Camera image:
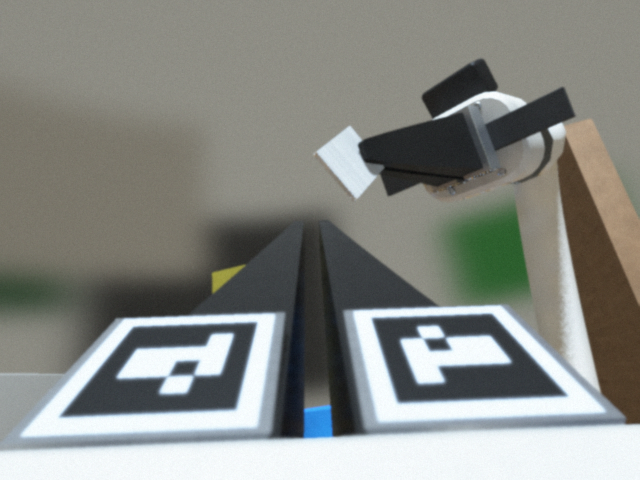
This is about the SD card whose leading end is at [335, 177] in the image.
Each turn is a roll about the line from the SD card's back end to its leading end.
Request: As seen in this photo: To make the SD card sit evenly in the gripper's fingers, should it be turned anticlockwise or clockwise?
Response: Clockwise
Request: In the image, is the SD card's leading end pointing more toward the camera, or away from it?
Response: Toward
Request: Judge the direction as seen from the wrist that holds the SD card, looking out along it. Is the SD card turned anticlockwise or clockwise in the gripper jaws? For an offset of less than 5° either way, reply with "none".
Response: Clockwise
